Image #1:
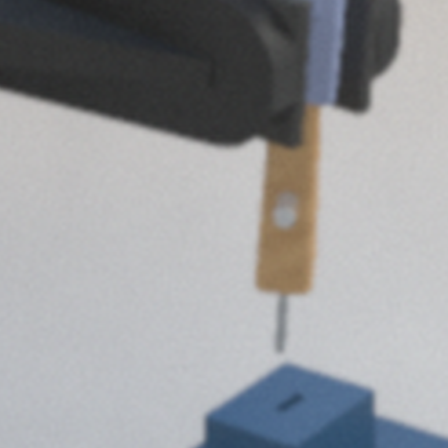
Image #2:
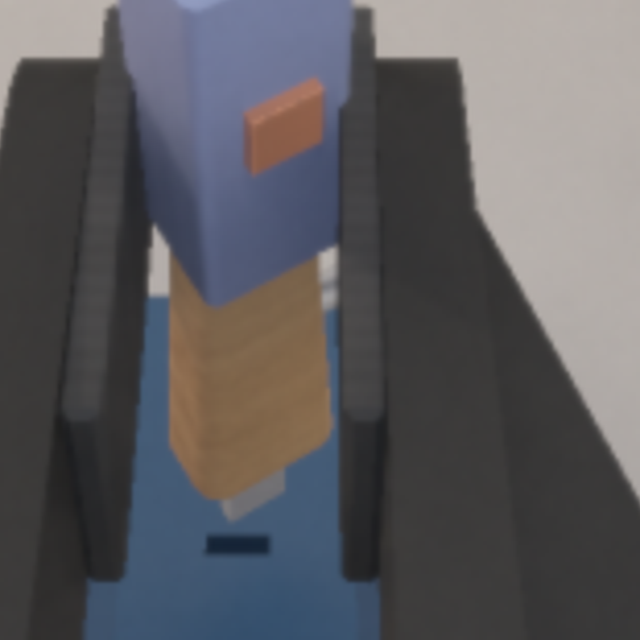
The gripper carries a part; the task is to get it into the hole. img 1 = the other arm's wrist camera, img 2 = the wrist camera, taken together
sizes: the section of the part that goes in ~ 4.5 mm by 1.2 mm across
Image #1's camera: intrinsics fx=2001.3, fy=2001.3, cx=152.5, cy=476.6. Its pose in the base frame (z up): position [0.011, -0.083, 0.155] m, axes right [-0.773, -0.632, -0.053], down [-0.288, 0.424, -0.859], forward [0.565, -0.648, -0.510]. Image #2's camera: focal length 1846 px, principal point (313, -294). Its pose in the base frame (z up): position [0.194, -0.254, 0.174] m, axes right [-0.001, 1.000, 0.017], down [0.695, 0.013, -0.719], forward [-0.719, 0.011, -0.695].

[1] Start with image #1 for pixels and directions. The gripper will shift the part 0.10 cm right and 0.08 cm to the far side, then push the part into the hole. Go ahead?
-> Not yet. Swing the part's back end 4° left, pivoting on its tip. Turn it 32° clockwise, as seen from its back end. Then make that move, and push it straight in.

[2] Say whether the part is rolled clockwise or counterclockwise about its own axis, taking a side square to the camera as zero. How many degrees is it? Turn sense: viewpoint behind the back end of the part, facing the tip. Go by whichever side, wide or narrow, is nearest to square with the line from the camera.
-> Unclear from this view: somewhere between 26° clockwise and 20° counterclockwise. A closer look or another angle would help.

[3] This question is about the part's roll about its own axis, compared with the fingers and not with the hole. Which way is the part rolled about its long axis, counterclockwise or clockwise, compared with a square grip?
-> counterclockwise
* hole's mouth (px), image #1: (290, 402)
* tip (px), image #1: (280, 344)
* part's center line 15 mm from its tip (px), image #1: (287, 231)
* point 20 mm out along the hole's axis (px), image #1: (287, 254)
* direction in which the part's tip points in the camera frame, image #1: [-0.02, 0.84, 0.54]
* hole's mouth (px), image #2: (238, 544)
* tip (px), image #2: (253, 500)
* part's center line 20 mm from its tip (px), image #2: (247, 341)
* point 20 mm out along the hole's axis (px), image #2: (234, 422)
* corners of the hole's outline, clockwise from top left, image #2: (206, 534), (270, 535), (270, 555), (205, 554)
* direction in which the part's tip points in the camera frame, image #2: [0.00, 0.77, 0.63]
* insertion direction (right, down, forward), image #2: [-0.02, 0.72, 0.69]
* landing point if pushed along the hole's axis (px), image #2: (254, 549)
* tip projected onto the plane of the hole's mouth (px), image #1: (282, 406)

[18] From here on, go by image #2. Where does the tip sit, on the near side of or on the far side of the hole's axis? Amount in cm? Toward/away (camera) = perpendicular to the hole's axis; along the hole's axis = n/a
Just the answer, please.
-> 0.04 cm to the near side
